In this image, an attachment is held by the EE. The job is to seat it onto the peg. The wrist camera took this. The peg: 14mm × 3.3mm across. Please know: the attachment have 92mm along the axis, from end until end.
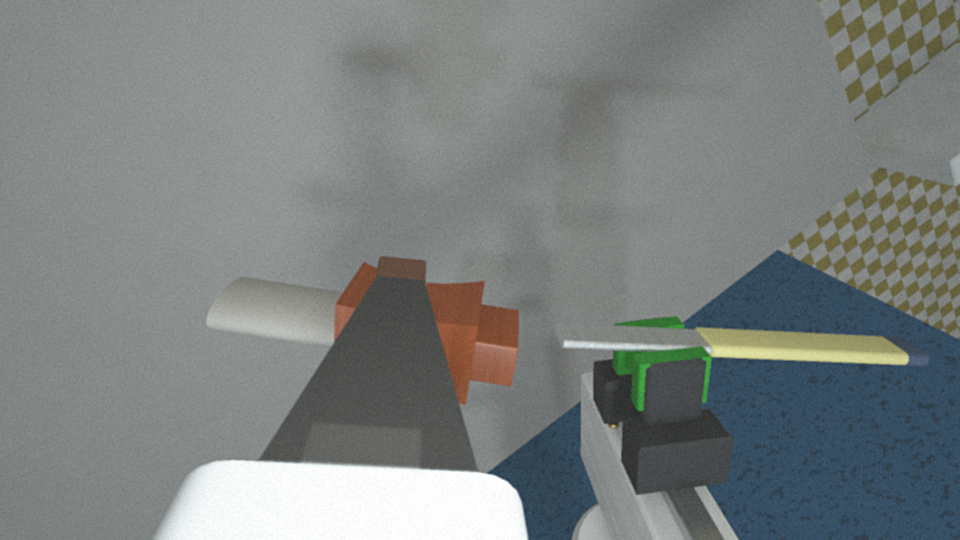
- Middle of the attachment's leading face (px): (515, 346)
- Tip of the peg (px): (559, 335)
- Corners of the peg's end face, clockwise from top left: (555, 321), (564, 341), (562, 349), (553, 329)
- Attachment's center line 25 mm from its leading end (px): (437, 334)
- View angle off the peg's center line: 74°
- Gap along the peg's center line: 19.2 mm
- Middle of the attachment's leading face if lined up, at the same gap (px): (505, 332)
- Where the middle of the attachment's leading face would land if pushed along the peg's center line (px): (573, 349)
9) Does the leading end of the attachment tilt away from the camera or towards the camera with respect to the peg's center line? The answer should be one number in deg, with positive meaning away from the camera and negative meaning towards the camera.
-8
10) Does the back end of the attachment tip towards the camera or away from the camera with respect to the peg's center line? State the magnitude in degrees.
8° away
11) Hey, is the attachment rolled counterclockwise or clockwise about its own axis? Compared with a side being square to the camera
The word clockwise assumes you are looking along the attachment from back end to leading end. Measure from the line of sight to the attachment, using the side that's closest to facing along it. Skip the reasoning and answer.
Clockwise
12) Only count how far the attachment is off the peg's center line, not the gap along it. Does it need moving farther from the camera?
Yes.
